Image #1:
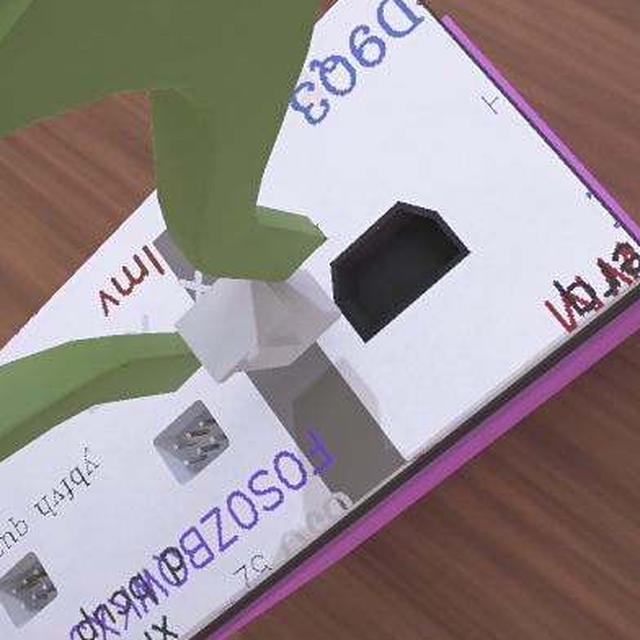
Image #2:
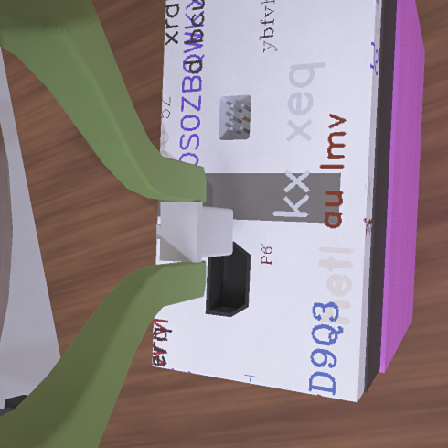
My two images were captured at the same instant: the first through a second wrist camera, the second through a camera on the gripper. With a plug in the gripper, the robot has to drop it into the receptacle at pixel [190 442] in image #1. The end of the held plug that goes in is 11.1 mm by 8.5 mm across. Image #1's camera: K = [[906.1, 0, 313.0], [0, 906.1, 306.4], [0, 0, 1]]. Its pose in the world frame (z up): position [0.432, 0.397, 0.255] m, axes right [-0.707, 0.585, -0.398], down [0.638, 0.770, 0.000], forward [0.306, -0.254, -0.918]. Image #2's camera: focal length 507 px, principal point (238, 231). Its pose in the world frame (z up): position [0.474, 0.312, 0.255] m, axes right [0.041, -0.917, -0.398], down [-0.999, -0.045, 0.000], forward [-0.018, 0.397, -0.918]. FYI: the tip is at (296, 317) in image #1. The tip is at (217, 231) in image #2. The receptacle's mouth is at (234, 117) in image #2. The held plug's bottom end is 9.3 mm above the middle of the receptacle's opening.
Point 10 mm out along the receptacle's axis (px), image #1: (154, 452)
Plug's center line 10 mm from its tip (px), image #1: (263, 318)
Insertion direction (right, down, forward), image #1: [0.40, 0.00, 0.92]
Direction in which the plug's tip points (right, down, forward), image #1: [0.40, 0.00, 0.92]
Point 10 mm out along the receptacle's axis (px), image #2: (217, 109)
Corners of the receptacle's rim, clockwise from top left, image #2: (220, 96), (251, 94), (249, 139), (218, 140)
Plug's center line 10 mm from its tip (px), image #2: (198, 231)
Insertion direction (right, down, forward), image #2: [0.40, 0.00, 0.92]
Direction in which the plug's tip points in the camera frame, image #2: [0.40, 0.00, 0.92]
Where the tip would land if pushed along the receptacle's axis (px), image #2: (233, 231)
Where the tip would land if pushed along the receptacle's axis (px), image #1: (323, 316)
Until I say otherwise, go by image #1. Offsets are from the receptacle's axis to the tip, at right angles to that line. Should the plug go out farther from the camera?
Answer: Yes
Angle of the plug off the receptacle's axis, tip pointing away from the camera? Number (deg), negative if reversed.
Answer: 0.0
